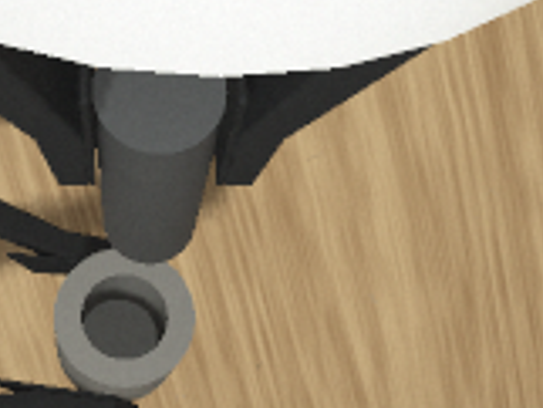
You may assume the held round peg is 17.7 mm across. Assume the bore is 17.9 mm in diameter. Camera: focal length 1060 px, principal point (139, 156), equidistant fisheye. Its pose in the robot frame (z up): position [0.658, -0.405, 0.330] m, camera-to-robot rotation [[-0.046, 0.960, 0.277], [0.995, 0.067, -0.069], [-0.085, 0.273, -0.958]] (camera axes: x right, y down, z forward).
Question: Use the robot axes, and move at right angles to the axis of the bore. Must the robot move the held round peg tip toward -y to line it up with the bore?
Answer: yes
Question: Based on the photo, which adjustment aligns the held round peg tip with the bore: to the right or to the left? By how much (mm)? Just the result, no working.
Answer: left, 4 mm
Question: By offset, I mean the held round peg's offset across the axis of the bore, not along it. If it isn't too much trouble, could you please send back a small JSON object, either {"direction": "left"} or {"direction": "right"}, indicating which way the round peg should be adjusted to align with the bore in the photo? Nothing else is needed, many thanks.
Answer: {"direction": "left"}
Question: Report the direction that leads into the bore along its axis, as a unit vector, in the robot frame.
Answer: [0.56, -0.11, -0.82]
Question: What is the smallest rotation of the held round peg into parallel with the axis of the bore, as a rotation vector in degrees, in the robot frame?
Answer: [-2, 0, -2]
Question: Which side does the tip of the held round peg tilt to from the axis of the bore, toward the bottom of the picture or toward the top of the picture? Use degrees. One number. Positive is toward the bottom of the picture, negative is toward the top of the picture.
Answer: 0
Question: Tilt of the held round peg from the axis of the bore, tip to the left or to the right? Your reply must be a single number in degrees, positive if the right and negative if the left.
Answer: 3
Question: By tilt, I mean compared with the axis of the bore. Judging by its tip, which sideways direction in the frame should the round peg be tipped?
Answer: Left
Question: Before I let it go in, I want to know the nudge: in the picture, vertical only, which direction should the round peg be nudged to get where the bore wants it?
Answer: Down
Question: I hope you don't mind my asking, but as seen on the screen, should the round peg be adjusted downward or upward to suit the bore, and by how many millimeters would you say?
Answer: Downward, 15 mm
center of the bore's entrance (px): (124, 316)
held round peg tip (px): (149, 218)
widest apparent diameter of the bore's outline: 87 px
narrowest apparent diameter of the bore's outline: 84 px
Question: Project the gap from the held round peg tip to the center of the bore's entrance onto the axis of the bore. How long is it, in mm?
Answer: Hard to tell from nearly end-on: probably 2 to 25 mm. A side view would help.
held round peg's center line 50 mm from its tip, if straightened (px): (173, 131)
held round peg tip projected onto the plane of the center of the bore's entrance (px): (142, 244)
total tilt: 3°
